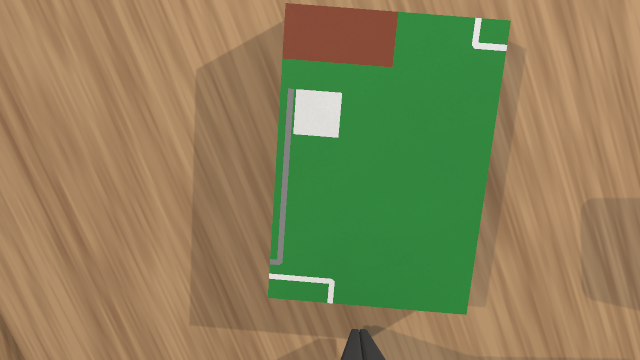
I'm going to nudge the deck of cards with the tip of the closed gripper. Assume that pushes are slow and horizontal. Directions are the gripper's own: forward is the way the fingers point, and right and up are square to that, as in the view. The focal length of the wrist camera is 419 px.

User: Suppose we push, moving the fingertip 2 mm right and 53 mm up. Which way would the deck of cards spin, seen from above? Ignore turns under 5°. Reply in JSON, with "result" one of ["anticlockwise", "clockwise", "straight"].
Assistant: {"result": "straight"}
